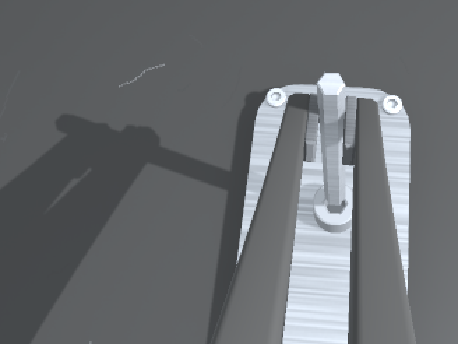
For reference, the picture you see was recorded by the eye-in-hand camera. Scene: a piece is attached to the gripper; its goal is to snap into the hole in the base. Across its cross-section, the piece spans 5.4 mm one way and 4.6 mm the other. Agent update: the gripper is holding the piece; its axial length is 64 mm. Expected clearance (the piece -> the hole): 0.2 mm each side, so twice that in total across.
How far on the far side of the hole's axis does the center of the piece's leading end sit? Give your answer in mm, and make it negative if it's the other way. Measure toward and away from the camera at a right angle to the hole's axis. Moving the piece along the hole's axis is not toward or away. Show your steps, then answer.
Bottom at [334, 196], hole at [335, 202]
Gap along the axis ≈ 4.6 mm
Pushed straight in, it lands at [335, 202]
Its miss has a component of 0.2 px away from the camera
Scale that way ≈ 3.7 px/mm
Offset = 0.2 / 3.7 = 0.1 mm
=> 0.1
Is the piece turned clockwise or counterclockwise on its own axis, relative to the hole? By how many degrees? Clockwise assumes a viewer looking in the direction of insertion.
0 degrees
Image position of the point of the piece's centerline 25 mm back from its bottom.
[333, 161]
